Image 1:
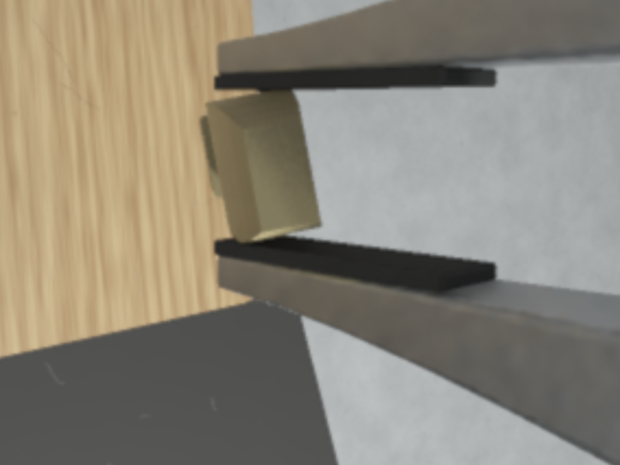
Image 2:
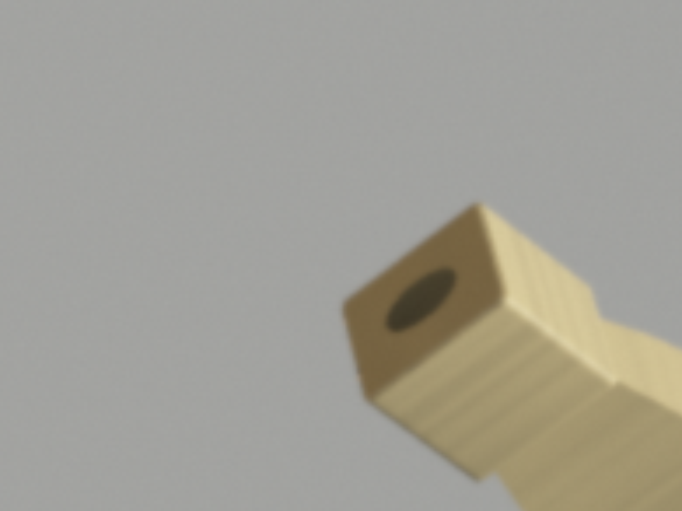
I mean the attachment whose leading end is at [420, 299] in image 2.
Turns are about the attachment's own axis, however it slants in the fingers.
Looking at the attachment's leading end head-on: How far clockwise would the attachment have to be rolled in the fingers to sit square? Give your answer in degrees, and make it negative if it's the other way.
-11
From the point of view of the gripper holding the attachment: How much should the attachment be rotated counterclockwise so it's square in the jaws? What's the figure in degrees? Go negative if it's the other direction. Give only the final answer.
-11
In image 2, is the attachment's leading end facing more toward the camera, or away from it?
toward
